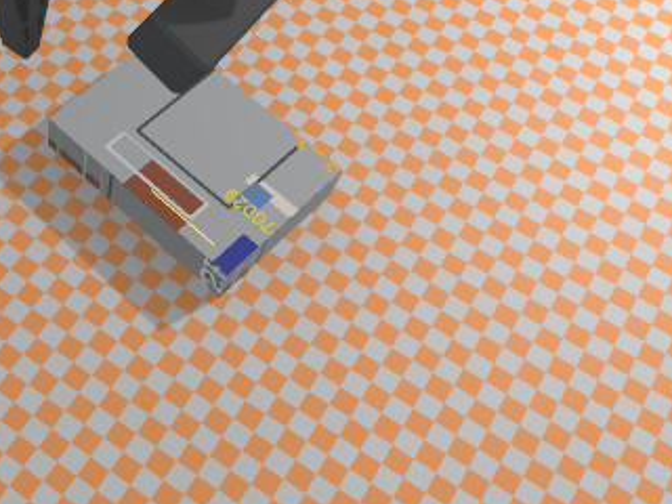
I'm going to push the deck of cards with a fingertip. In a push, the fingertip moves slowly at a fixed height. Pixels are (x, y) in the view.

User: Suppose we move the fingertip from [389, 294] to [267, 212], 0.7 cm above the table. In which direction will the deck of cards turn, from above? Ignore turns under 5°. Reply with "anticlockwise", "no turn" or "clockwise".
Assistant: no turn
